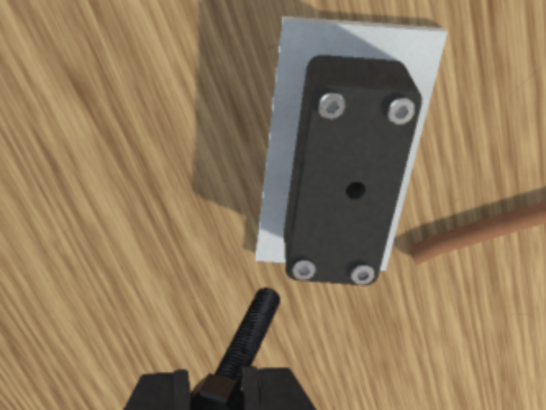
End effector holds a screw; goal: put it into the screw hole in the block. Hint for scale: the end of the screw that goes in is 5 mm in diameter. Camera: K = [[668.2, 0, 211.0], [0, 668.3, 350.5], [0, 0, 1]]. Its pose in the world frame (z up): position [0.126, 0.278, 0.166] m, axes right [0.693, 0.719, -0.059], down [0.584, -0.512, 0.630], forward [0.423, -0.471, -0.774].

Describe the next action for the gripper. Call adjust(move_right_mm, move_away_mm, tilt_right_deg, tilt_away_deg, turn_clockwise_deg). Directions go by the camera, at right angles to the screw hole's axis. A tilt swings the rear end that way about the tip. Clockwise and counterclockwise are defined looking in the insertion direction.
adjust(22.2, 19.6, 17, 1, 0)
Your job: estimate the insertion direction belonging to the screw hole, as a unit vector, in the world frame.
[0.00, 0.00, -1.00]
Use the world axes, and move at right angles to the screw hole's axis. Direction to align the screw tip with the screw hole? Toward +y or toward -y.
+y
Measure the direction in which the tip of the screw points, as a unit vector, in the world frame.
[0.16, 0.24, -0.96]
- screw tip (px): (268, 297)
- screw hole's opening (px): (355, 190)
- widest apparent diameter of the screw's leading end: 26 px
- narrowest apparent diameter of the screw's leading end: 20 px
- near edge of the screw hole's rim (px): (354, 181)
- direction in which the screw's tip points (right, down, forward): [0.34, -0.63, 0.70]
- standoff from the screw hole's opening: 75.4 mm
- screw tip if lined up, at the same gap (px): (397, 362)
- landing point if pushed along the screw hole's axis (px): (266, 139)
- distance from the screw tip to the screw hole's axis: 29.6 mm
